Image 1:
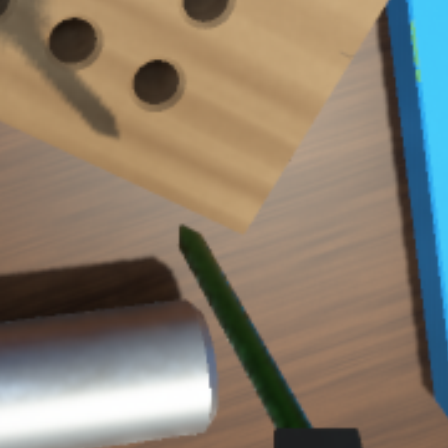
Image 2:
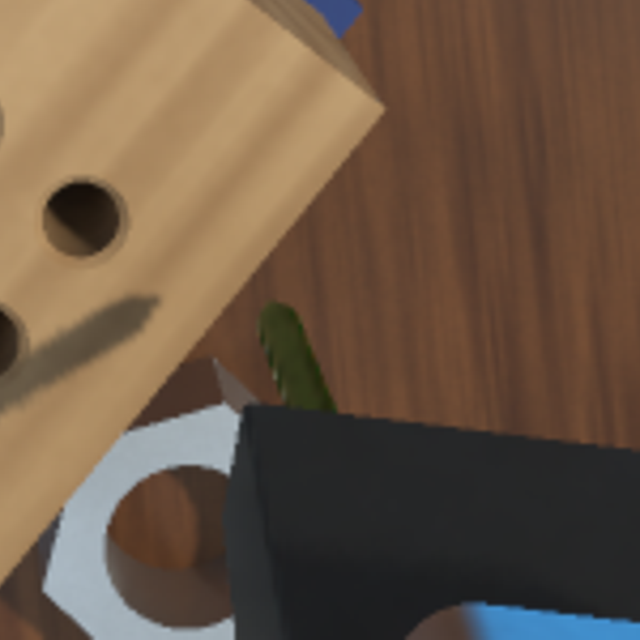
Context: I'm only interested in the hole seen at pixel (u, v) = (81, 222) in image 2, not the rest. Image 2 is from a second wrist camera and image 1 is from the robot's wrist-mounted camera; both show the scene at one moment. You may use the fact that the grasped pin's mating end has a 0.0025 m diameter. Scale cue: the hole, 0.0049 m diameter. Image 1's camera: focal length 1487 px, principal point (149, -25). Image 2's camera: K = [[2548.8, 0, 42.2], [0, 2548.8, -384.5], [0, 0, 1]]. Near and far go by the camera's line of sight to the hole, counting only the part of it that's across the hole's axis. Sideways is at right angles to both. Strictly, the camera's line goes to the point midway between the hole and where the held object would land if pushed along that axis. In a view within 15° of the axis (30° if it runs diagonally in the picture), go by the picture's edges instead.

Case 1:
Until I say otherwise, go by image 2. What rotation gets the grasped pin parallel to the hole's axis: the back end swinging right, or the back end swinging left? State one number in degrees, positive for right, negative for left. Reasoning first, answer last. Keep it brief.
Tip at (269, 302)
10 mm back along its center line: (293, 363)
If it were straight, that would be at (293, 363)
The difference has a component of 0.0 px right
At about 18.27 px/mm, that's 0.0 / 18.27 = 0.0 mm
Its back end leans asin(0.0 / 10) = 0° that way
Final answer: 0

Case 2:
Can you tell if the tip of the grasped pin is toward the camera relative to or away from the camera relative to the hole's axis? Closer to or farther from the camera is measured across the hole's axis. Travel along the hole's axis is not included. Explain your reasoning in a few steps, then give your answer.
Image 2: tip at (269, 302), hole at (81, 222)
Image 1: tip at (181, 225), hole at (157, 84)
Let g be the gap along the axis, d the offset away from image 2's camera, and s the offset to the right in image 2
s ≈ 9.7 mm
In image 2 it looks 6.5 mm out along the axis: 0.3 g + 0.95 d - 0.09 s = 6.5
In image 1 it looks 12.8 mm out along the axis: 0.41 g - 0.12 d + 0.9 s = 12.8
Solving: g = 11.2 mm, d = 4.2 mm
Final answer: away

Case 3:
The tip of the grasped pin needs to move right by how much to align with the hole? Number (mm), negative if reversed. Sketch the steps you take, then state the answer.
Tip at (269, 302), hole at (81, 222)
Gap along the axis ≈ 11.1 mm
Pushed straight in, it lands at (247, 244)
Its miss has a component of 153.8 px right
Scale that way ≈ 15.91 px/mm
Offset = 153.8 / 15.91 = 9.7 mm
Final answer: -9.7
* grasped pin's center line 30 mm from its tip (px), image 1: (274, 392)
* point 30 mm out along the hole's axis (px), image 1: (239, 209)
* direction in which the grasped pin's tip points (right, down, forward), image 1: [-0.22, -0.28, 0.93]
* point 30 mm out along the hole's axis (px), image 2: (112, 398)
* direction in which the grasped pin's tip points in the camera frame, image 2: [-0.04, -0.06, 1.00]
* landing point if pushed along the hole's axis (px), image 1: (156, 179)

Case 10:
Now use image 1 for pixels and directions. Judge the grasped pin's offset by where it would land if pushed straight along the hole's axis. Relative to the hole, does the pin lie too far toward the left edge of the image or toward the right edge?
It lies too far toward the left edge.
